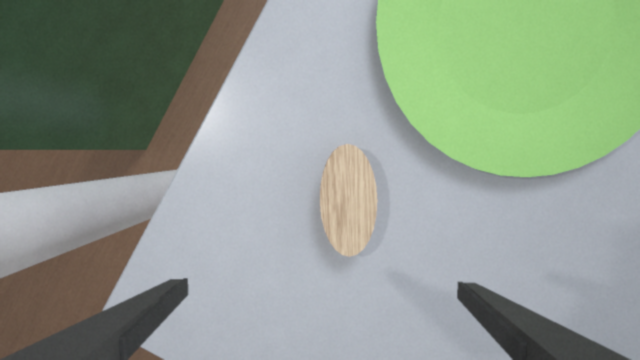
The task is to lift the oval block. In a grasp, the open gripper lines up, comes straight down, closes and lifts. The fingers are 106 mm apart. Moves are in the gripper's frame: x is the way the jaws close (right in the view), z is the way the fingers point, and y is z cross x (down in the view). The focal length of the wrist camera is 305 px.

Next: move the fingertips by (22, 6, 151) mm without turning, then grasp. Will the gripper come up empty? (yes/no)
no

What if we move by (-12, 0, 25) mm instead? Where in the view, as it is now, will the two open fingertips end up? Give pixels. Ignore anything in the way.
(186, 262) and (408, 265)

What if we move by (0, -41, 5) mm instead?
(191, 182) and (456, 184)

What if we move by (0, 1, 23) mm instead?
(210, 266) and (435, 268)
